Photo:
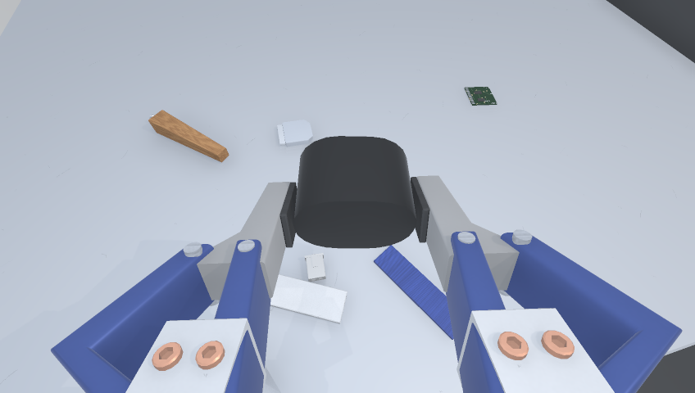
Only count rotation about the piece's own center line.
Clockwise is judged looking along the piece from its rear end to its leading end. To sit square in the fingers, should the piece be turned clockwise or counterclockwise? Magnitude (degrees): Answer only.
Counterclockwise, 4.5°
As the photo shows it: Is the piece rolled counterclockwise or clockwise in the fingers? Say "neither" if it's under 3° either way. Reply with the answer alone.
Clockwise
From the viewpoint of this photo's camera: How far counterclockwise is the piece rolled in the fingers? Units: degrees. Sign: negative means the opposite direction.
-4.5
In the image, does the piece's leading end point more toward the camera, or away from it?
Away
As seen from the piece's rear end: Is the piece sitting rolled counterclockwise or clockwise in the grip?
Clockwise
